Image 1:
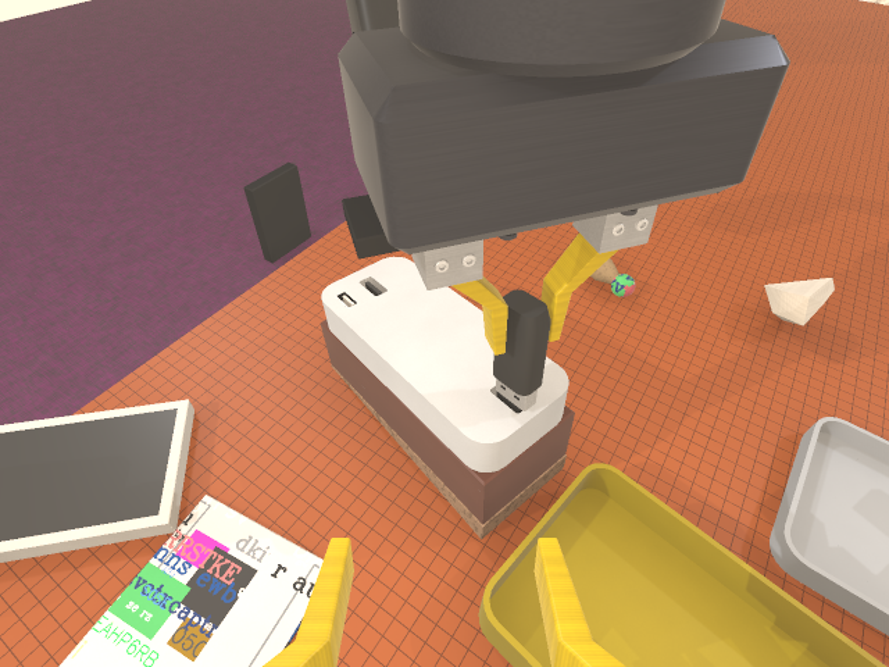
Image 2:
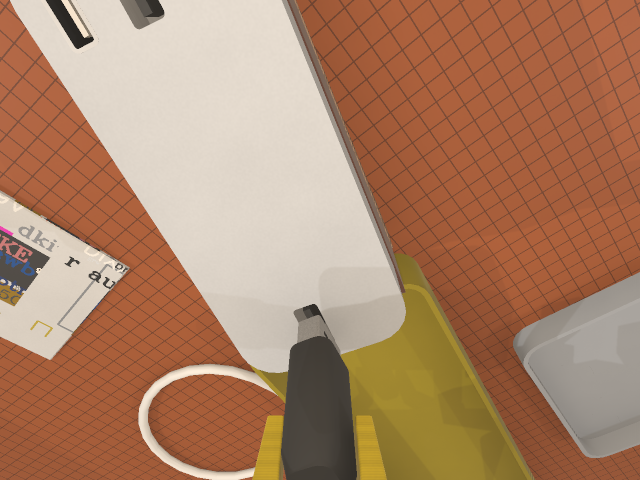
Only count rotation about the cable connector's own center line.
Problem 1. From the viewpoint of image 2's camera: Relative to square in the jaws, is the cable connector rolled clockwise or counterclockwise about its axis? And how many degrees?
counterclockwise, 25°
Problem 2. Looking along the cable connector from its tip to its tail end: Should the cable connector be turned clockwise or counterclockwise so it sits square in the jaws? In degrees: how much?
counterclockwise, 25°
